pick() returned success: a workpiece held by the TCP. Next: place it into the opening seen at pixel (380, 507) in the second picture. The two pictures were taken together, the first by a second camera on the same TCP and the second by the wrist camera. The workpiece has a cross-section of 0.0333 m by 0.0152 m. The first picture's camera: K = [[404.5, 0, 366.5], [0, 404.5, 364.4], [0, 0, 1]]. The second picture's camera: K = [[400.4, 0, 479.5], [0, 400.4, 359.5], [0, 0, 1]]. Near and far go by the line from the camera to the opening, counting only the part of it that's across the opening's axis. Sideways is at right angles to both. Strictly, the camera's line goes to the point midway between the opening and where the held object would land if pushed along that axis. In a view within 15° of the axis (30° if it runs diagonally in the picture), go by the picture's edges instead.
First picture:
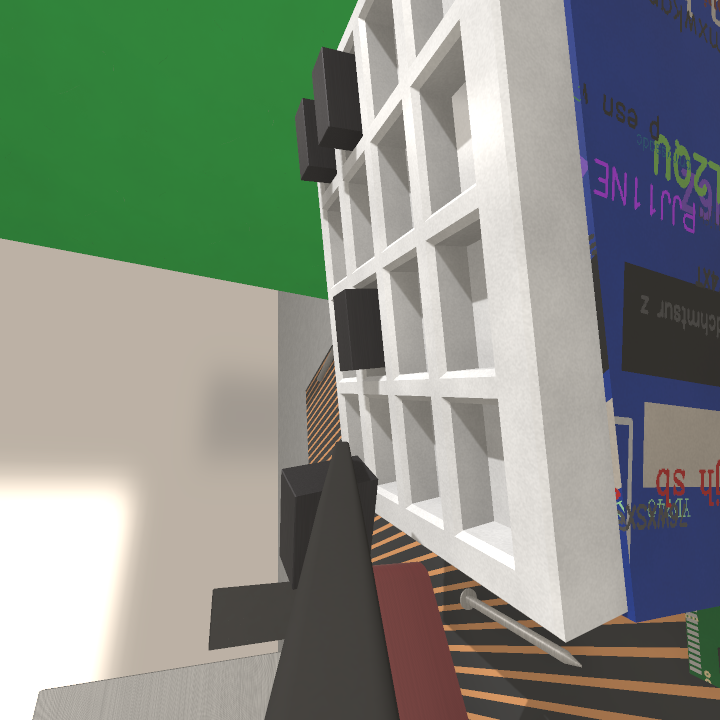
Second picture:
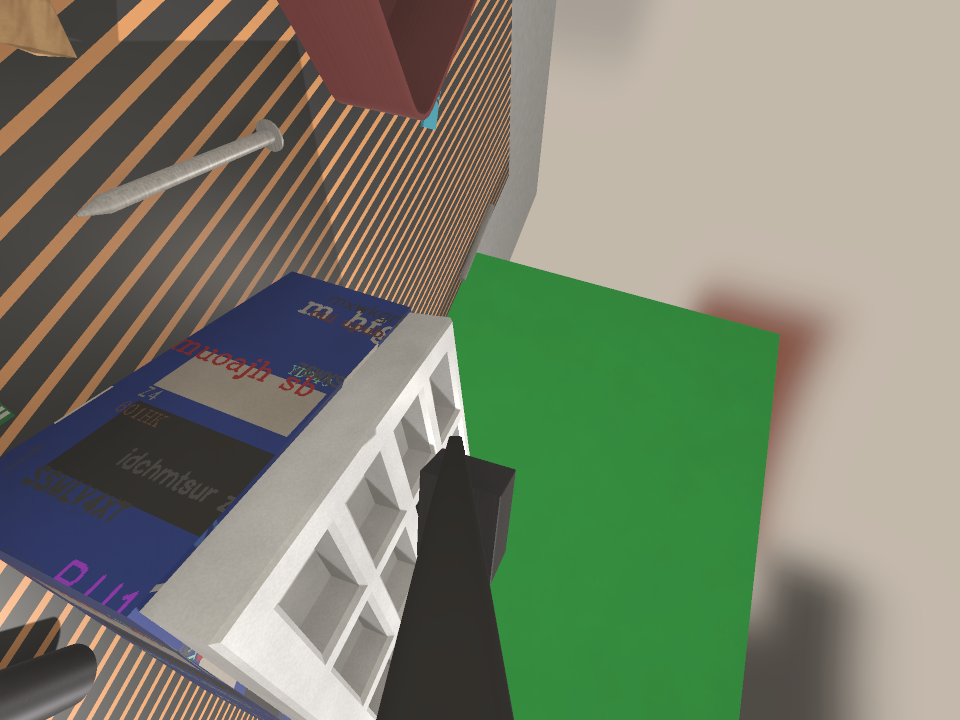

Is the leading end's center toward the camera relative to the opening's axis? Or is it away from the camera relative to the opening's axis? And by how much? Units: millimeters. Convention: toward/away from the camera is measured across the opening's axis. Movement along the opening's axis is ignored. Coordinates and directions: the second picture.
12.4 mm toward
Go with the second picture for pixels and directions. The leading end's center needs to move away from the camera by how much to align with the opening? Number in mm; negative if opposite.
12.4
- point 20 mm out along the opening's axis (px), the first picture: [366, 467]
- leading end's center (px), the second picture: [429, 500]
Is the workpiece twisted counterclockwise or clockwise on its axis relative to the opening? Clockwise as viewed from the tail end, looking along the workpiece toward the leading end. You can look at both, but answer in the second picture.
clockwise
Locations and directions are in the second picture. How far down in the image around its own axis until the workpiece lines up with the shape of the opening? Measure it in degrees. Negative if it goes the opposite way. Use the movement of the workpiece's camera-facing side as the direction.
21
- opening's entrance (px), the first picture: [417, 457]
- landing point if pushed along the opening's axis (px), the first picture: [420, 495]
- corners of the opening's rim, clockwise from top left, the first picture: [397, 400], [428, 402], [440, 522], [407, 504]
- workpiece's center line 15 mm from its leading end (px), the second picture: [469, 514]
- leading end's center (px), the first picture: [364, 509]
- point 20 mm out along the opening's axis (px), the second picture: [428, 521]
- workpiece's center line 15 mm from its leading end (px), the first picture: [322, 519]
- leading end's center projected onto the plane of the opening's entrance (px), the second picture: [372, 485]
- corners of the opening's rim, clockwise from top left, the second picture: [384, 449], [404, 511], [377, 562], [349, 501]
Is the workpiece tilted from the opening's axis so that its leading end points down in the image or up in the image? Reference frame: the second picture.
up
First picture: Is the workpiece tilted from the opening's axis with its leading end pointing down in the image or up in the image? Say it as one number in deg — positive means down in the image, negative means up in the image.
0
